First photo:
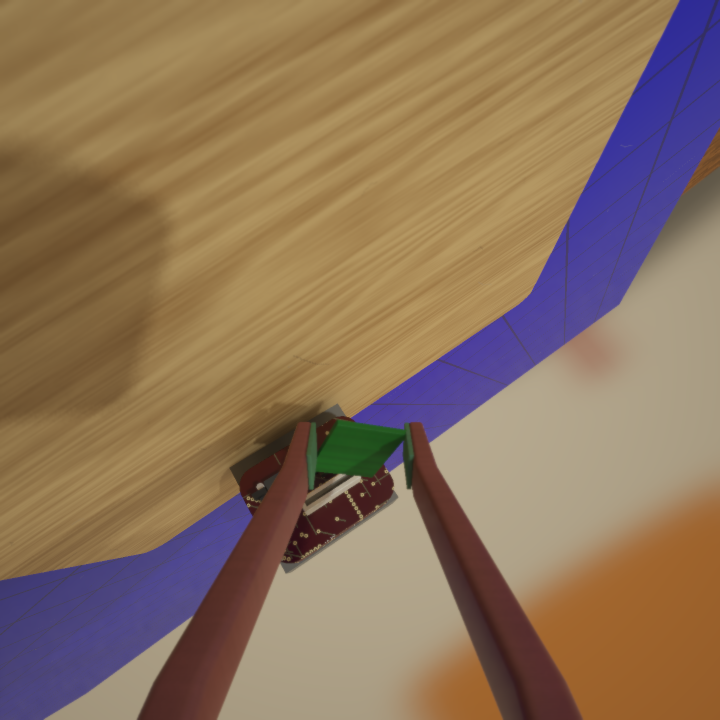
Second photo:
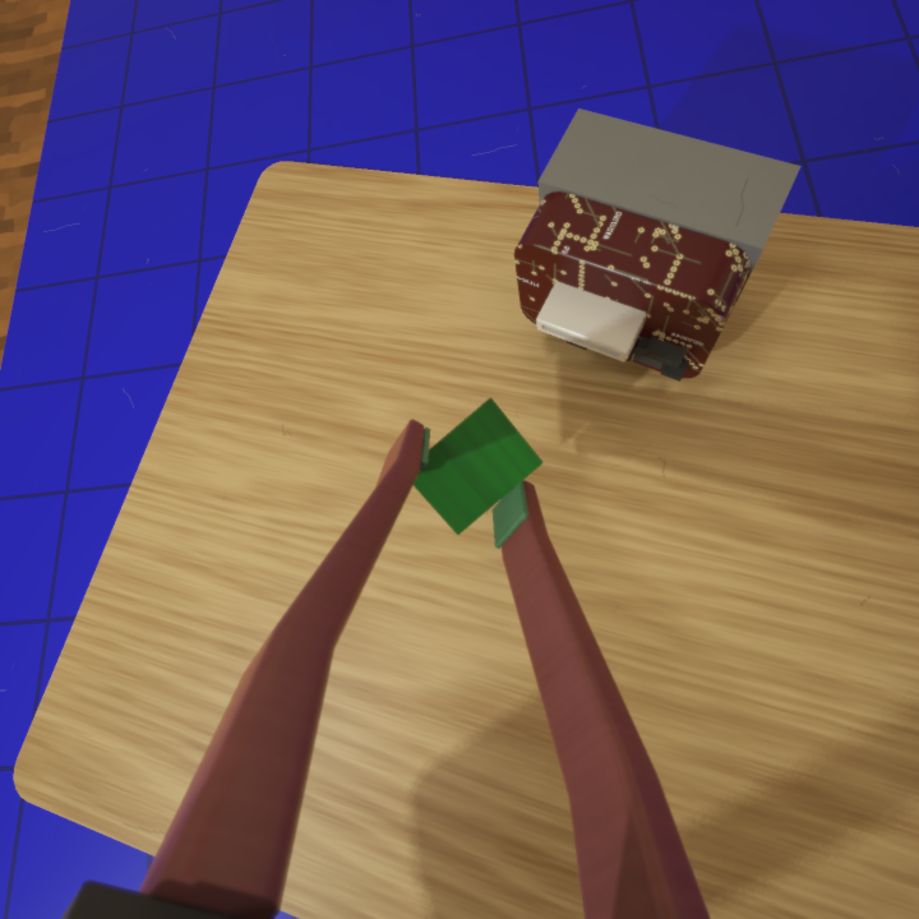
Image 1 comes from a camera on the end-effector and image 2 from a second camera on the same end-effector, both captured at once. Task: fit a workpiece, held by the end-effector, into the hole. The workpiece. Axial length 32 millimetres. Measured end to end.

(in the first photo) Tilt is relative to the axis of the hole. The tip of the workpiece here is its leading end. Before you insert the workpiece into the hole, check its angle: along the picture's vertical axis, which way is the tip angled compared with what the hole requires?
Down

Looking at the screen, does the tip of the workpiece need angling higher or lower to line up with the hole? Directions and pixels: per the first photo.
Higher

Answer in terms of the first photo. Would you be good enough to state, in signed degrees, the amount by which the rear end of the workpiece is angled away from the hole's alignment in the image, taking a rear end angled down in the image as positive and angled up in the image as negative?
-16°

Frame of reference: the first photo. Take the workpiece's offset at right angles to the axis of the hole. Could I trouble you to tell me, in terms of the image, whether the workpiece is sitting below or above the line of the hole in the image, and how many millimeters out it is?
Above, 1.2 mm

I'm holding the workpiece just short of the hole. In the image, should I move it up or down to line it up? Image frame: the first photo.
down

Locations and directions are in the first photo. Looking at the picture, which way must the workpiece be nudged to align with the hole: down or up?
Down

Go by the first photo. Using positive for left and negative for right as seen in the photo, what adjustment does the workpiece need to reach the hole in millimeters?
+4.2 mm

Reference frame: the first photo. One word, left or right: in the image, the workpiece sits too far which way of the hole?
right

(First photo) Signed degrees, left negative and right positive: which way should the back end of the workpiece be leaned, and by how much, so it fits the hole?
-18°

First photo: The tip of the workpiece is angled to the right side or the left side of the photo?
It is angled to the left side.

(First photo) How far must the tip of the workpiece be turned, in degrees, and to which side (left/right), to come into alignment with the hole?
18 degrees, right

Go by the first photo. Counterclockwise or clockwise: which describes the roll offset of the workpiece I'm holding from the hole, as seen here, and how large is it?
Clockwise, 33°.
